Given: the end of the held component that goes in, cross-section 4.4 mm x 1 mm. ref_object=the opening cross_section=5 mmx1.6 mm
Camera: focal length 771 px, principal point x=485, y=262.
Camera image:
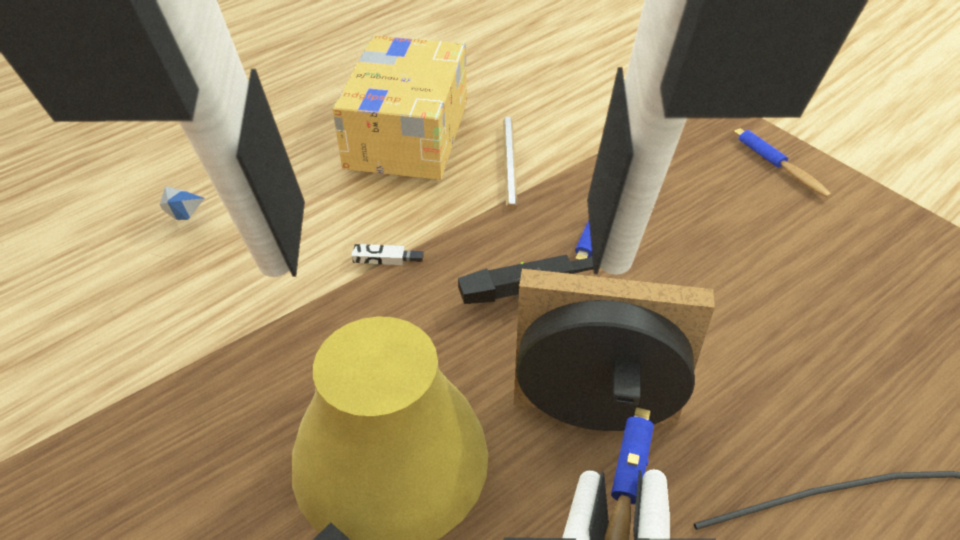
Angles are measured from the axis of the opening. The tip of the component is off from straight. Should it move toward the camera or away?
toward

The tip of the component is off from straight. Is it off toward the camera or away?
away

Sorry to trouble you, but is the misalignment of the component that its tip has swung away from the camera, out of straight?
Yes

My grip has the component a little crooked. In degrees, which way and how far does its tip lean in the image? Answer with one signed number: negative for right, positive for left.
-9°

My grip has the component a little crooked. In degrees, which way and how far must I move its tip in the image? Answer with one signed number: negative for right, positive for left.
9°

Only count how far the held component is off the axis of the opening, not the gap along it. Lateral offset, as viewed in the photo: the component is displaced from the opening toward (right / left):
Right

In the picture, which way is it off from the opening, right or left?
right

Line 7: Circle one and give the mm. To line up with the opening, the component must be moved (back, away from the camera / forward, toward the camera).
Forward, toward the camera, 4 mm

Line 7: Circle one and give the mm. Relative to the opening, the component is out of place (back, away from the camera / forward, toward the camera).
Back, away from the camera, 4 mm
